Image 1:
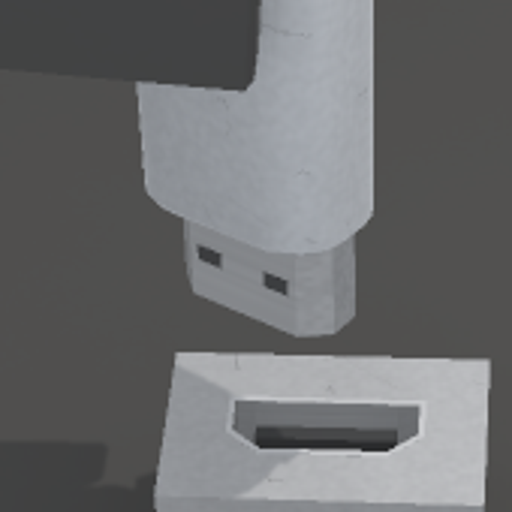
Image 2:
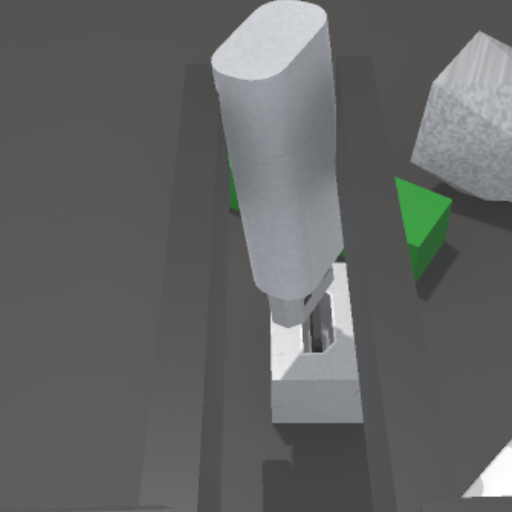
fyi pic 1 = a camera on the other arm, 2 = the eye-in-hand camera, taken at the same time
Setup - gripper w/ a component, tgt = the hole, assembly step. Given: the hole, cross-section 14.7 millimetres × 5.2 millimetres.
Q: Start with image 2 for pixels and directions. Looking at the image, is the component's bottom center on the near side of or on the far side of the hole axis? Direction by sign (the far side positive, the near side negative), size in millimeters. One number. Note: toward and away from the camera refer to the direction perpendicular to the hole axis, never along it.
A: -5

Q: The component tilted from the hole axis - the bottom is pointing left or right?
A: Right

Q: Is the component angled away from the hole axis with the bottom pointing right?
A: Yes

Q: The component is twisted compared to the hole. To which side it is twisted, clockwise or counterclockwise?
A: Clockwise

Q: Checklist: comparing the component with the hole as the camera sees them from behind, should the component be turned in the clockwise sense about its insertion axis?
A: No

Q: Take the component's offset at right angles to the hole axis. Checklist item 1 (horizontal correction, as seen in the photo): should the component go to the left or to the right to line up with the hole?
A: Right

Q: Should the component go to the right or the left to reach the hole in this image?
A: The right
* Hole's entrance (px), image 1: (325, 426)
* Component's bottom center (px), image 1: (262, 302)
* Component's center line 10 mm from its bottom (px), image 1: (258, 189)
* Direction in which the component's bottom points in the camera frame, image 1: [0.03, 0.71, 0.71]
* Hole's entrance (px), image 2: (316, 318)
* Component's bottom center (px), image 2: (307, 297)
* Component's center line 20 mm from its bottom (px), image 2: (294, 207)
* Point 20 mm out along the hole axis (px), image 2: (320, 237)
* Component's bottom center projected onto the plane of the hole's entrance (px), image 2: (305, 339)
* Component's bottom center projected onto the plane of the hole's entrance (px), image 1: (269, 405)

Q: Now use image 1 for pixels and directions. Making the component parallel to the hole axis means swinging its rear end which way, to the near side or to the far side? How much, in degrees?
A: Near side, 7°

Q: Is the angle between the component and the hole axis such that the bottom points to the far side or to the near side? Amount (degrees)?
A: Near side, 7°
